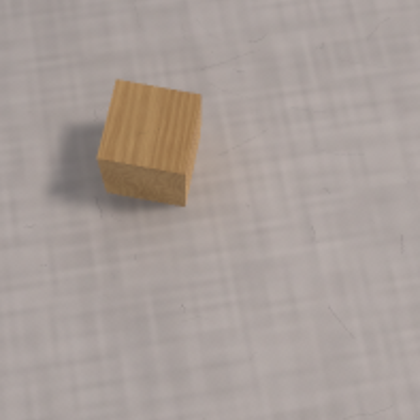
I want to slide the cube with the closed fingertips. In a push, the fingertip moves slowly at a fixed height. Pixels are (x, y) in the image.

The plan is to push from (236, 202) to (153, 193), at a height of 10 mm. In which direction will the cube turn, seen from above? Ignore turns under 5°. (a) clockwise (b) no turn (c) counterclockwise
a
